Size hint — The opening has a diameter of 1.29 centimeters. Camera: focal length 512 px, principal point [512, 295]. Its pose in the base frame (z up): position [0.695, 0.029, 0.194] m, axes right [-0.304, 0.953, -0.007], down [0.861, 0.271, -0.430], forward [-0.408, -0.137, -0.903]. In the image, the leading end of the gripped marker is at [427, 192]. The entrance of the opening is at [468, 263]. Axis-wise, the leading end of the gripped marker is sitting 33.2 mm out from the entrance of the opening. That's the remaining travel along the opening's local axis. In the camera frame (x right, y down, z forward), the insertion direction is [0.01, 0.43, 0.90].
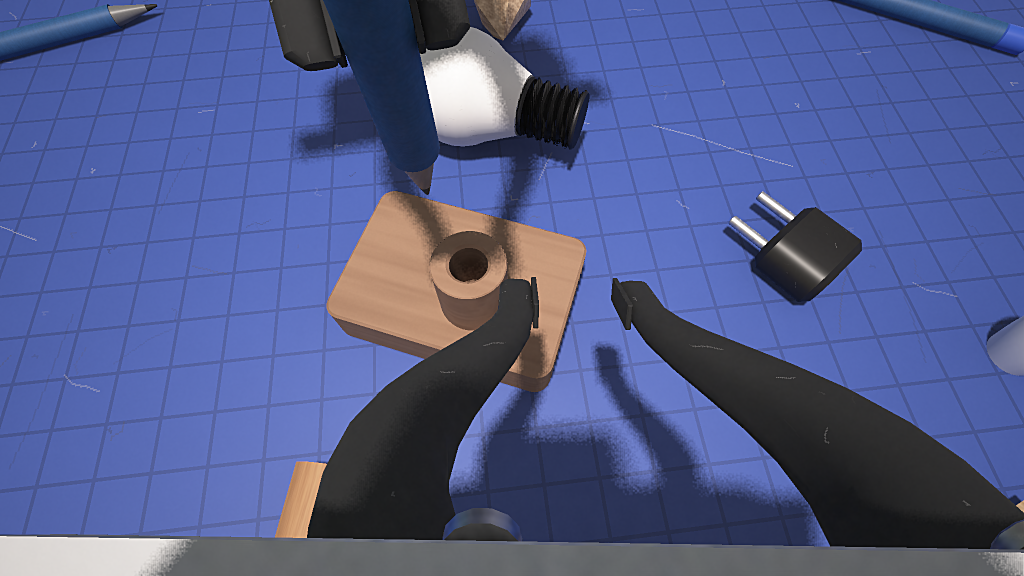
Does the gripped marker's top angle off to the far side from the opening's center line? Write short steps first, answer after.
If it were straight, the gripped marker would be seen about 38° from end-on
It's seen about 27° from end-on
Its top leans 38 - 27 = 11° to the near side, so its leading end points to the far side
Answer: no
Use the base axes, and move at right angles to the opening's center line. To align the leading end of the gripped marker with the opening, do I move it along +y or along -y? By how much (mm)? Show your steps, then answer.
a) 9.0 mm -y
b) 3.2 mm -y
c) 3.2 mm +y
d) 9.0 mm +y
Move right ≈ 7.4 mm, along [-0.52, 0.86, 0.00]
Move to the far side ≈ -5.1 mm, along [-0.86, -0.52, 0.00]
y: 7.4 × 0.86 + -5.1 × -0.52 = 9.0 mm
Answer: d
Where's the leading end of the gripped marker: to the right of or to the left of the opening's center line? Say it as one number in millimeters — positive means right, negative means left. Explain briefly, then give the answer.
Leading end at [427, 192], opening at [468, 263]
Gap along the axis ≈ 33.2 mm
Pushed straight in, it lands at [443, 254]
Its miss has a component of 22.7 px left
Scale that way ≈ 3.07 px/mm
Offset = 22.7 / 3.07 = 7.4 mm
Answer: -7.4
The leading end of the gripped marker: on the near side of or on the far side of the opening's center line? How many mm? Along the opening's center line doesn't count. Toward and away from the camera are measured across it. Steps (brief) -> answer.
Leading end at [427, 192], opening at [468, 263]
Gap along the axis ≈ 33.2 mm
Pushed straight in, it lands at [443, 254]
Its miss has a component of 13.6 px to the far side
Scale that way ≈ 2.65 px/mm
Offset = 13.6 / 2.65 = 5.1 mm
Answer: far side, 5.1 mm
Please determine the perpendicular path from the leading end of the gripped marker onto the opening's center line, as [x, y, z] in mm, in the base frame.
[0.6, 9.0, 0.0]
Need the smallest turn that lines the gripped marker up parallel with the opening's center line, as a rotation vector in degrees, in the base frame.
[5, -10, 0]
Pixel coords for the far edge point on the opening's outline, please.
[464, 246]
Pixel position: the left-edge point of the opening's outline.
[448, 267]
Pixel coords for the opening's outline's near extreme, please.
[472, 280]
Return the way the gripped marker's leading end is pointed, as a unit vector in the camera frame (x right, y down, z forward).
[-0.02, 0.25, 0.97]
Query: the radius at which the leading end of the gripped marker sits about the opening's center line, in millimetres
9.0 mm
